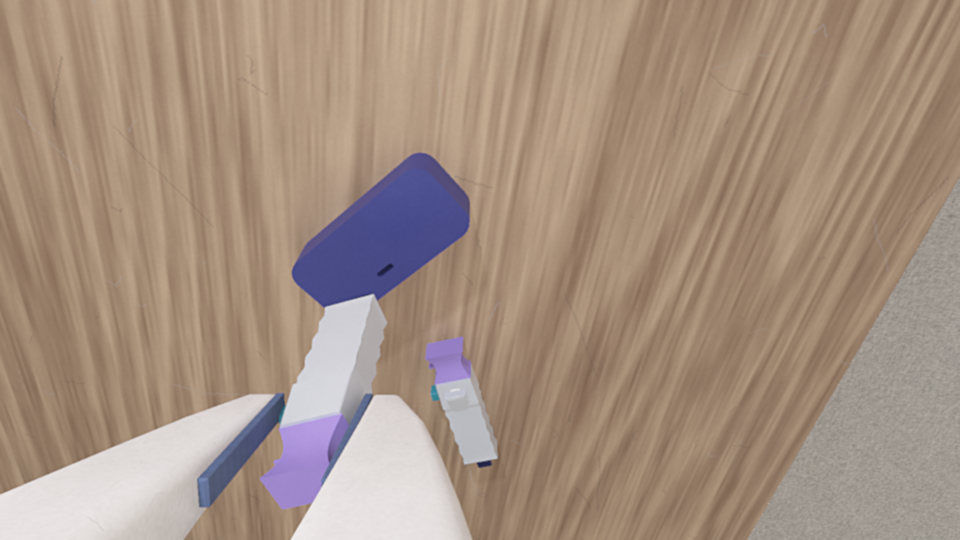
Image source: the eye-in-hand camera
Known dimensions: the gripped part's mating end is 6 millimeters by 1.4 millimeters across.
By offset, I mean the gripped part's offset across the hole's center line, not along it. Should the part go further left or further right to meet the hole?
right
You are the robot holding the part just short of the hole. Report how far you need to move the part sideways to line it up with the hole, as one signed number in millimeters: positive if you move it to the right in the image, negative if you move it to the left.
+4.1 mm
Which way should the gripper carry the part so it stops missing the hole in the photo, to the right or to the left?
It should carry it to the right.
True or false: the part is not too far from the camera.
True
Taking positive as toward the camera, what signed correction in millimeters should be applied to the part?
-2.3 mm
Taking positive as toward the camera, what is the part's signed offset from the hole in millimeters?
+2.3 mm
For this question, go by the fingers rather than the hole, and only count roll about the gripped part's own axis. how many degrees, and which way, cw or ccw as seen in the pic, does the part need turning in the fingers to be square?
17.5° cw
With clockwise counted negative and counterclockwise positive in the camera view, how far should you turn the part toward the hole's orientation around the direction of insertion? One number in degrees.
+22.9°
